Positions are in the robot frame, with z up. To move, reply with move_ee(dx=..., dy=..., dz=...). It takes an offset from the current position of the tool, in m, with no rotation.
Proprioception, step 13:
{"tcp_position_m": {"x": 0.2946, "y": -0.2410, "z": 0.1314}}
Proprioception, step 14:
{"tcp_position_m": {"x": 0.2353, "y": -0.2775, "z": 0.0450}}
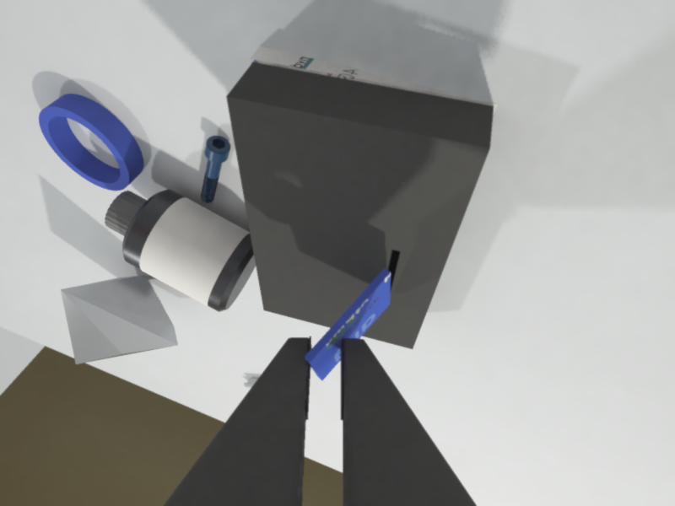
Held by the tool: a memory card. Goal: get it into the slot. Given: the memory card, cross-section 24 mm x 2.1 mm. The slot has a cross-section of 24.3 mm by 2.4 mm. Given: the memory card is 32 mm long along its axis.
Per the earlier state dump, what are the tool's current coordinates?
{"x": 0.2353, "y": -0.2775, "z": 0.0450}

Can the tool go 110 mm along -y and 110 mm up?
move_ee(dx=0.0000, dy=-0.1100, dz=0.1100)

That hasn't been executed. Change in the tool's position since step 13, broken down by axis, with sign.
{"x": -0.0593, "y": -0.0365, "z": -0.0864}
